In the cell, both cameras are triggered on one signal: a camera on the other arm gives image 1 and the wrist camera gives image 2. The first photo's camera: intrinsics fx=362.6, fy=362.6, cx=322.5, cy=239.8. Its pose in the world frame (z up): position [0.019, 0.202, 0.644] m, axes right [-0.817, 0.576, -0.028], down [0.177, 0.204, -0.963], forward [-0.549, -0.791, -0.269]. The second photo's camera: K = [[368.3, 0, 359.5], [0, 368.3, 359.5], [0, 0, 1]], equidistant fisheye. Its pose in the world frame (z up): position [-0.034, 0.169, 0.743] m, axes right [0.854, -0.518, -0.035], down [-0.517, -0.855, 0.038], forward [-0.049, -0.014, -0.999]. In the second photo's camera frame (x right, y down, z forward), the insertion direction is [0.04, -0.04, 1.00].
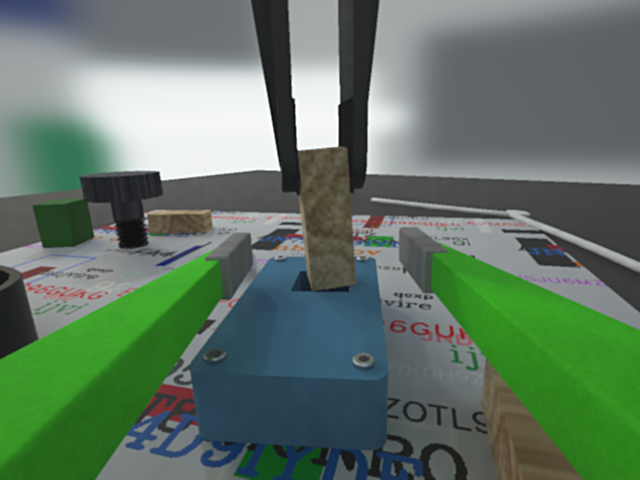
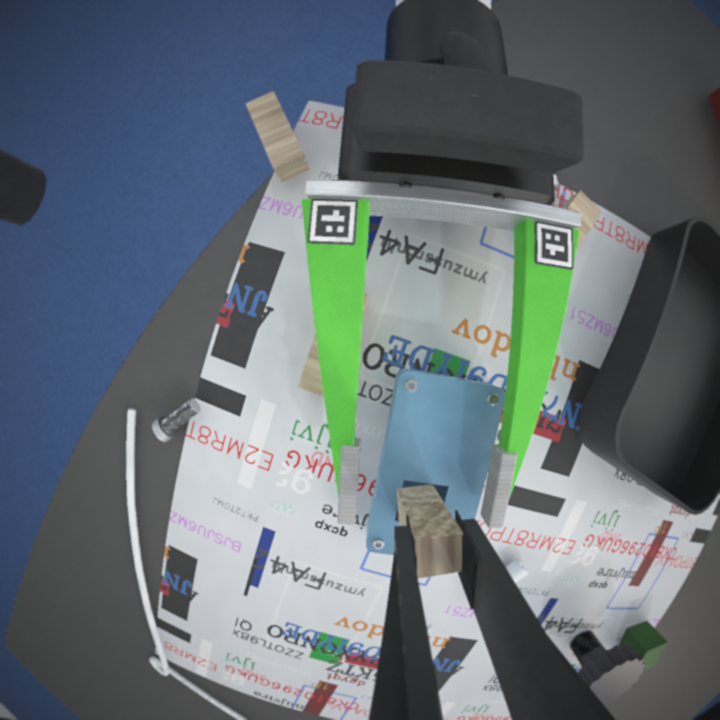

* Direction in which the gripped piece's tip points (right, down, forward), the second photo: [-0.03, -0.02, 1.00]
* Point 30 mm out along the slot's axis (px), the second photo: (431, 537)
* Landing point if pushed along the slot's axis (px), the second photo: (415, 501)

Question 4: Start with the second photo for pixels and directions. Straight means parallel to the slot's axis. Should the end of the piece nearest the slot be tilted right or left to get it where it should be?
right

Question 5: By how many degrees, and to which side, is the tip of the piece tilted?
3.7° to the left
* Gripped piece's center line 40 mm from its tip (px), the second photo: (435, 547)
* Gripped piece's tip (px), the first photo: (330, 279)

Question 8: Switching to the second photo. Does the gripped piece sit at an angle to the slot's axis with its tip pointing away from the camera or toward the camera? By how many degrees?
Away, 0.2°

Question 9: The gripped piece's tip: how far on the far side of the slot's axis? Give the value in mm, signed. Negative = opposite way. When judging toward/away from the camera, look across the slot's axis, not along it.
-1.9
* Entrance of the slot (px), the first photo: (322, 280)
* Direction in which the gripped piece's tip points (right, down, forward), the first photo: [0.09, 0.95, 0.29]
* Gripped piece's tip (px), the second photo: (415, 502)

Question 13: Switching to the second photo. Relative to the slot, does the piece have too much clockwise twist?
No.

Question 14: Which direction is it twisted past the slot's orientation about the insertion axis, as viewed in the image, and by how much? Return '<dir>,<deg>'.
counterclockwise,14.7
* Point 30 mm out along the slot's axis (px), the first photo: (320, 200)
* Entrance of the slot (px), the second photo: (421, 504)
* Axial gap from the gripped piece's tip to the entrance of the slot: 0.7 mm
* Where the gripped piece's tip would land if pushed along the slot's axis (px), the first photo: (330, 281)

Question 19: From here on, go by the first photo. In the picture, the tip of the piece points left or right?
right

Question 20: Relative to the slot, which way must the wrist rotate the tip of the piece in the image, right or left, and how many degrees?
Left, 3.4 degrees

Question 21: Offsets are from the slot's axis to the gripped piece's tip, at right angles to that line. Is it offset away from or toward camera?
Toward

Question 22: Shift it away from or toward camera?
Away
